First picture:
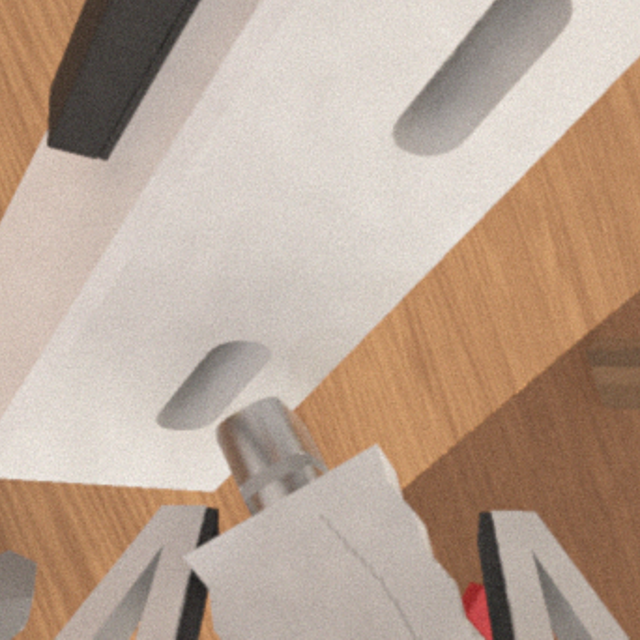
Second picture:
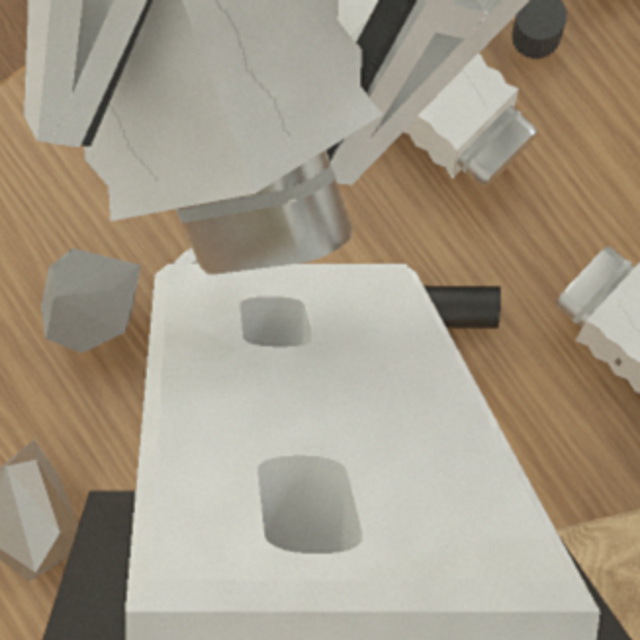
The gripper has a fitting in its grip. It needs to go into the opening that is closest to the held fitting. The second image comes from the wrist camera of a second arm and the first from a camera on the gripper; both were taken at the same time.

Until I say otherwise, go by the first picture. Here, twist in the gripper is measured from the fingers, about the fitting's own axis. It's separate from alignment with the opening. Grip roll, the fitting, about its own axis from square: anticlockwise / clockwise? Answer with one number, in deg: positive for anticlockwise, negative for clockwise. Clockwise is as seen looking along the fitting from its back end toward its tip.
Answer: 8
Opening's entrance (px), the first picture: (211, 388)
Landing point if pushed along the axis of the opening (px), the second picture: (274, 343)
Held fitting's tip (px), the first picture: (260, 425)
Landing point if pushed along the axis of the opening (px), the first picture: (250, 348)
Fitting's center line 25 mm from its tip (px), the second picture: (195, 39)

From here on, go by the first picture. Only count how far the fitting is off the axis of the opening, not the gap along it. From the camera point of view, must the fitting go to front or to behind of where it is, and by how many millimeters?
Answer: To behind, 8 mm
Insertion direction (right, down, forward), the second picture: [0.00, 0.90, 0.43]
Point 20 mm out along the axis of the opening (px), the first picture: (227, 543)

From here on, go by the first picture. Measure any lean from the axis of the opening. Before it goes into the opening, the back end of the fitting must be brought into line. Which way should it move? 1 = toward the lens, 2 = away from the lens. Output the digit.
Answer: 1

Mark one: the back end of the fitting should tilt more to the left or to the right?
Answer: left

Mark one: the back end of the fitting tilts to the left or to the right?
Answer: right
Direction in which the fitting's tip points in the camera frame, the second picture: [0.37, 0.85, 0.38]
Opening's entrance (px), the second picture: (274, 320)
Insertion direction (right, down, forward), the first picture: [-0.20, -0.74, 0.64]

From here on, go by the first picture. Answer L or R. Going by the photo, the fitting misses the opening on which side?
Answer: R

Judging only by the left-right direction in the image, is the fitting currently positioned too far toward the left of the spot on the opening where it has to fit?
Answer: No
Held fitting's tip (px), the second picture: (276, 255)

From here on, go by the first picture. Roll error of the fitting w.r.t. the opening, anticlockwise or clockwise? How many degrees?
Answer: Anticlockwise, 45°
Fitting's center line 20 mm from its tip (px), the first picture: (342, 592)

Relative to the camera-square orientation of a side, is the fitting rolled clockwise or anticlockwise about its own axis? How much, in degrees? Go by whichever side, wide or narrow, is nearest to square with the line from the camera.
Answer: Anticlockwise, 7°
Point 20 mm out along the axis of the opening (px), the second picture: (279, 153)
